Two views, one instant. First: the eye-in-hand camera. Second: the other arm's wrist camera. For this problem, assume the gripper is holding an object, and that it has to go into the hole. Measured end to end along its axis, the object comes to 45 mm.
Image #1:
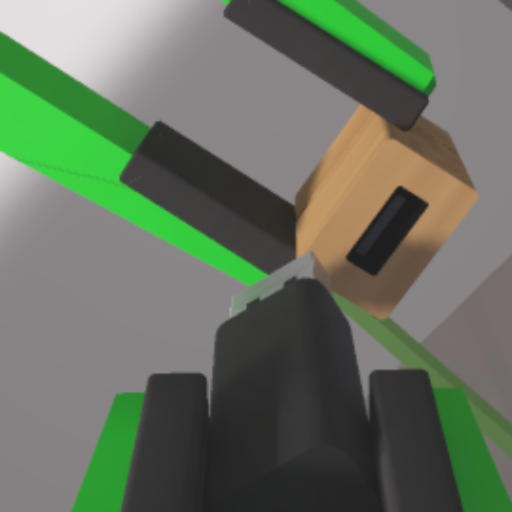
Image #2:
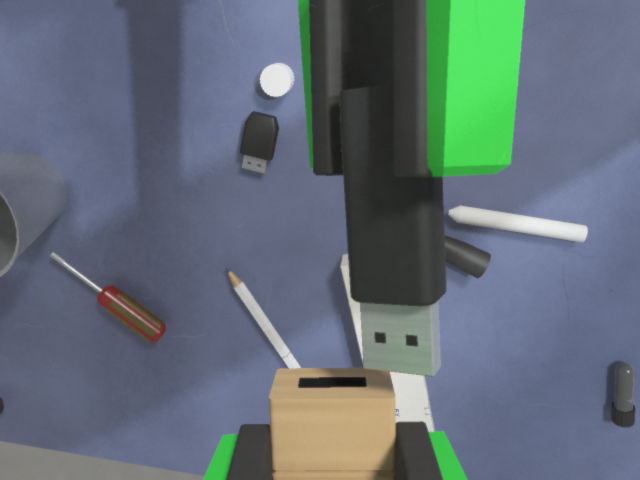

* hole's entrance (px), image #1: [386, 231]
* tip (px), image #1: [280, 287]
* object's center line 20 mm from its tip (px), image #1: [284, 368]
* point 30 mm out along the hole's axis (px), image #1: [415, 354]
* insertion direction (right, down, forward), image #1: [0.03, -0.26, 0.97]
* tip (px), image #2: [401, 368]
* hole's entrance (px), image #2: [332, 382]
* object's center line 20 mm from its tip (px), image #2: [396, 248]
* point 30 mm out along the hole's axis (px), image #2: [328, 218]
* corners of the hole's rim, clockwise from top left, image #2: [299, 377], [365, 376], [367, 387], [297, 388]
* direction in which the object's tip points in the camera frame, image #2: [0.07, 0.99, 0.14]
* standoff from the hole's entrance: 6.0 mm
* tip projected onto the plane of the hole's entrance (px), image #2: [401, 402]
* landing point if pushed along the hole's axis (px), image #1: [280, 265]
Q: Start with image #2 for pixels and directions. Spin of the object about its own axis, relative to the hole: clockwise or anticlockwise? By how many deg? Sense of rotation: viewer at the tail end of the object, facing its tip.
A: 25 degrees clockwise
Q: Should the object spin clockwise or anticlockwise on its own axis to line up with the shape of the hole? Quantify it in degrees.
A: 25 degrees anticlockwise
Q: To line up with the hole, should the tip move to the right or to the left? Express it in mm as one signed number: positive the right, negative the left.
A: -12.0
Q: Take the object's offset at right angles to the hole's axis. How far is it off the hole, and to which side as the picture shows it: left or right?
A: 12.0 mm to the right
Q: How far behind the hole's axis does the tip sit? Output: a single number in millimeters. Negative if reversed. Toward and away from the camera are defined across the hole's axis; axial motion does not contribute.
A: -8.2
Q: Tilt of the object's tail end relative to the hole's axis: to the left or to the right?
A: left
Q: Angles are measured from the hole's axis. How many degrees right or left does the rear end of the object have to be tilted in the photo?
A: 2° right.
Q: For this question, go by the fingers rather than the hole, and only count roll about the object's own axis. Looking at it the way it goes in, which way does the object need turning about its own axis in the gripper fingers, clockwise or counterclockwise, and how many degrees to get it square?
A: 31° clockwise
